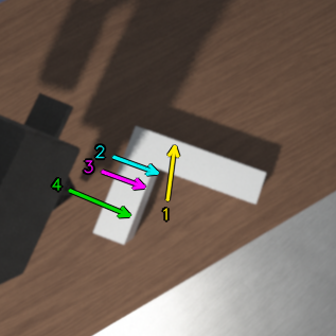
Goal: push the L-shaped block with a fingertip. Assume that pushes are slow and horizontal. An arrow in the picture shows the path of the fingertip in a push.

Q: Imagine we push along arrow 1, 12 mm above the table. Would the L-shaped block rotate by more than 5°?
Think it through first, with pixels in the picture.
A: The push goes from (167, 199) to (174, 147).
In the picture, it goes mostly up.
The center of mass is at (171, 177).
The push's line passes through the center of mass.
Pushing up, through the center of mass, slides it with almost no turn.
Answer: No.
